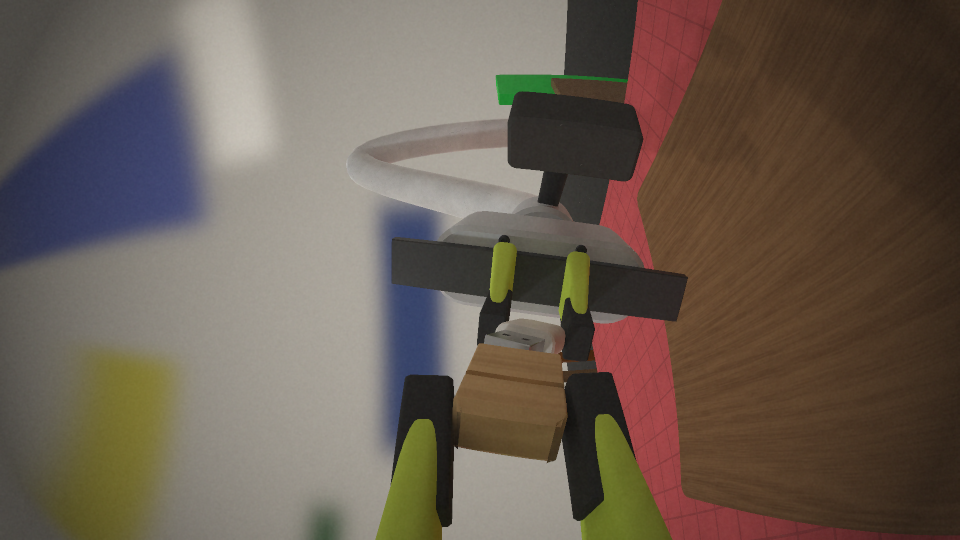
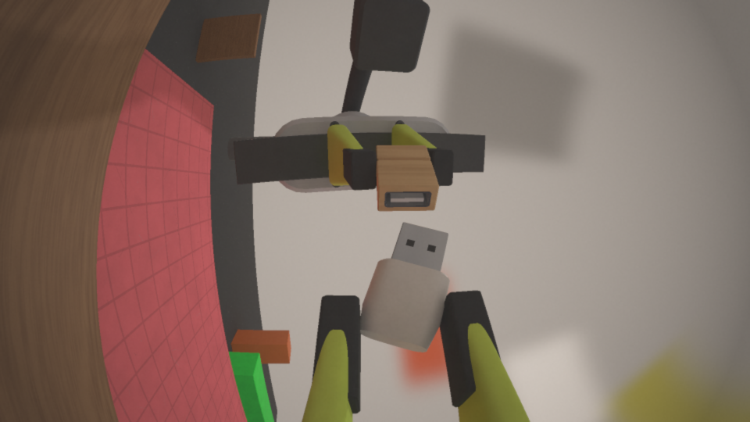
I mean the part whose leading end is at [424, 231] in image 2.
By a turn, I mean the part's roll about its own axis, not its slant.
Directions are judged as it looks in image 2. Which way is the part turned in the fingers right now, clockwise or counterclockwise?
counterclockwise

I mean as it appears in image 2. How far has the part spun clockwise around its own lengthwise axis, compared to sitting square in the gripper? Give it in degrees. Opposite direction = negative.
-2

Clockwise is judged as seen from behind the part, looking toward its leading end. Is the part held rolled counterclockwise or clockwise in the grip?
counterclockwise
